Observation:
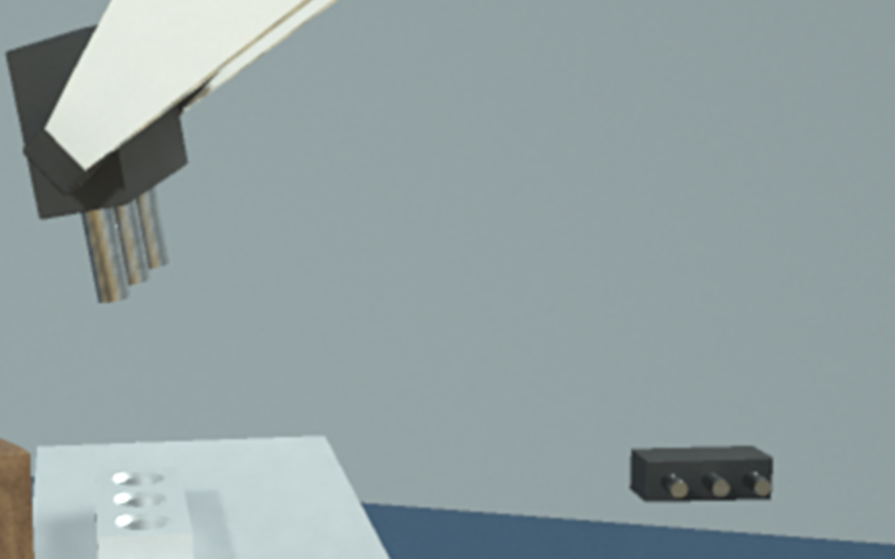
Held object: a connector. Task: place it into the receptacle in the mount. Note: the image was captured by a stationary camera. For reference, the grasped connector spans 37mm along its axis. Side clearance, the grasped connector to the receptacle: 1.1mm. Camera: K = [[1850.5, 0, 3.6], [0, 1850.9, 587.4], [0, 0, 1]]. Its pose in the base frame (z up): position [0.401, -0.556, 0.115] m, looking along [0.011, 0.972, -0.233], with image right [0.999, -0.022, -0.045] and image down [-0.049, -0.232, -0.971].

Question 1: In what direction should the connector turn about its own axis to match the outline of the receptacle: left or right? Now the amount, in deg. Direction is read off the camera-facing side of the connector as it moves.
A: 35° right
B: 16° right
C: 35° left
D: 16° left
B
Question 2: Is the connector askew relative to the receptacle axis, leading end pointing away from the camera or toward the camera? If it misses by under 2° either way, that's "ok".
ok
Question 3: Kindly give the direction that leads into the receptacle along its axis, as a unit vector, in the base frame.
[0.01, 0.09, -1.00]
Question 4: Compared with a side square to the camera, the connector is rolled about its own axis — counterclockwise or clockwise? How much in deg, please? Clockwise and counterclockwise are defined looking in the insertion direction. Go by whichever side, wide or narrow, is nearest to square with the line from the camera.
clockwise, 16°
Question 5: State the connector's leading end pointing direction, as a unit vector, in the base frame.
[0.17, 0.07, -0.98]
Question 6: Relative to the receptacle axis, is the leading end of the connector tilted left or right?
right
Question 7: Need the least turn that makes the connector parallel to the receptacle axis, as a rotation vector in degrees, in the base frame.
[1, 9, 1]
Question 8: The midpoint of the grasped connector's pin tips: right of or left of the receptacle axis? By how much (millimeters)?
0.0 mm
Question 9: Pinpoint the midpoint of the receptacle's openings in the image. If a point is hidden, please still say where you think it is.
(140, 499)
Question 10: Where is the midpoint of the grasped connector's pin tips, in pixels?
(135, 281)
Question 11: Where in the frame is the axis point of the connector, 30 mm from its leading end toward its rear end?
(96, 76)
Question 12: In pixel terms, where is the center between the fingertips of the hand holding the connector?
(90, 149)
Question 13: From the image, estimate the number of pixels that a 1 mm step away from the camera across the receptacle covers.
1.8
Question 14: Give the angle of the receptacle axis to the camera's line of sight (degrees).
74°
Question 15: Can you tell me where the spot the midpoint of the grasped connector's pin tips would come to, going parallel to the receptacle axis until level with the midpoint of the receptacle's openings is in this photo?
(140, 498)
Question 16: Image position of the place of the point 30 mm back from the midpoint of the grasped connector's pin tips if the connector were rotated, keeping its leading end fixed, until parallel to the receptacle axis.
(129, 72)
